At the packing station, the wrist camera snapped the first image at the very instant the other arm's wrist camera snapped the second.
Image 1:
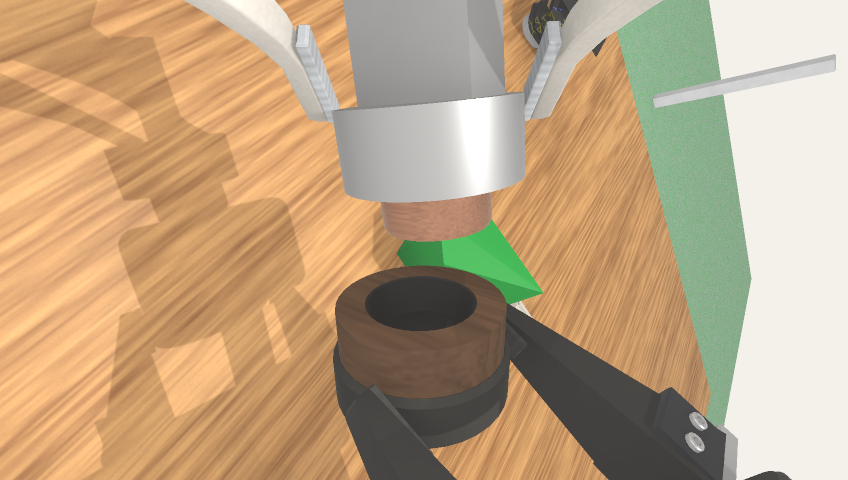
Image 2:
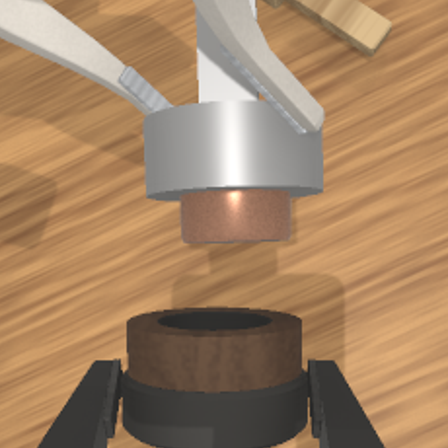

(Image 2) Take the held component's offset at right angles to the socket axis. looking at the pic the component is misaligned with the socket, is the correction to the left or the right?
to the left
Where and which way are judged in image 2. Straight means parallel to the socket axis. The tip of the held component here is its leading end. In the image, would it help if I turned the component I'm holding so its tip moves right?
No
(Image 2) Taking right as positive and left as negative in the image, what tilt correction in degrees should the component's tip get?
-2°
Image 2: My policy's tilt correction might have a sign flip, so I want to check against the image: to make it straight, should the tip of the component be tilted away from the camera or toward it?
The tip should be tilted away from the camera.
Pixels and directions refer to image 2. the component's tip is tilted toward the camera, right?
yes
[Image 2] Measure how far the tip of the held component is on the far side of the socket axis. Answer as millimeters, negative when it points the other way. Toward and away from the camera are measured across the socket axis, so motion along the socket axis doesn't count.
-1.5
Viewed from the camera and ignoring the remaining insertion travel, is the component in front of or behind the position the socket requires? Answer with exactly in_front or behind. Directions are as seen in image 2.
in_front
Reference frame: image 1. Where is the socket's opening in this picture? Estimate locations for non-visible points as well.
(420, 300)
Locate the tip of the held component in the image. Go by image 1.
(437, 223)
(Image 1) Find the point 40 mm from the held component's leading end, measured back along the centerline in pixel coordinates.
(420, 25)
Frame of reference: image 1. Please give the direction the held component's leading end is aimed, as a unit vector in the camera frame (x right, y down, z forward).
[0.09, 0.94, 0.33]
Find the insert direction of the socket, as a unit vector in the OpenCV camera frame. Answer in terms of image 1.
[0.01, 0.94, 0.35]
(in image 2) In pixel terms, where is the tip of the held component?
(236, 241)
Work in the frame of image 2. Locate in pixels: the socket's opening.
(214, 320)
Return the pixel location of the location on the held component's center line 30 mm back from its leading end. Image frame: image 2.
(232, 102)
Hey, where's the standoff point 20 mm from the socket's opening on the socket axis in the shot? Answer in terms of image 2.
(214, 230)
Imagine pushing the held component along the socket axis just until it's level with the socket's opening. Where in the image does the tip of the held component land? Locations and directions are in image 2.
(236, 321)
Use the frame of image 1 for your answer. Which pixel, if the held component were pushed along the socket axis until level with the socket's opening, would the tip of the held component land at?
(437, 293)
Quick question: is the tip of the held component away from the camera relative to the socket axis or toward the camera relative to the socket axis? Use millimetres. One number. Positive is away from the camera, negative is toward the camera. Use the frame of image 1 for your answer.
3.1
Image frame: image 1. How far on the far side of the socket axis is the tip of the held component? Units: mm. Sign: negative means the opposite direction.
3.1
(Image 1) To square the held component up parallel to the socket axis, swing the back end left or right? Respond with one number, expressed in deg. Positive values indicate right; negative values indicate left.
5
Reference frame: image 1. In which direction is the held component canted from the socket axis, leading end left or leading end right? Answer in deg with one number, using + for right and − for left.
5
